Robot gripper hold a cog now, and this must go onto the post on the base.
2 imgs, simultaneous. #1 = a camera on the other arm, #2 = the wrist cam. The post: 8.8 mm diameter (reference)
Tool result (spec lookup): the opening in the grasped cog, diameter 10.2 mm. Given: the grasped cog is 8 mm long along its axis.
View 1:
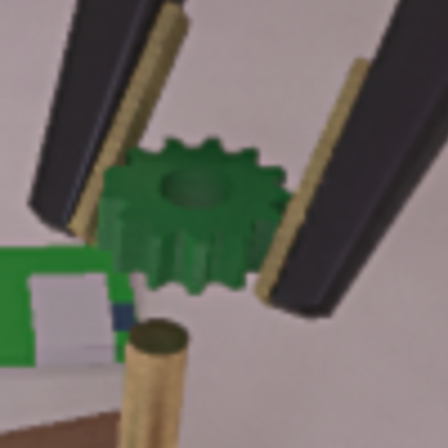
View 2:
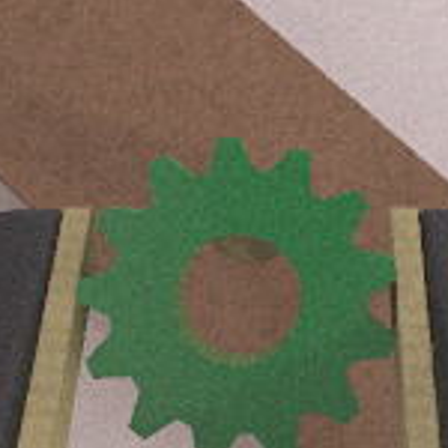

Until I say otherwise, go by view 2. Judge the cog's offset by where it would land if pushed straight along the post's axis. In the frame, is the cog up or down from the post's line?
It's down from the line in the frame.
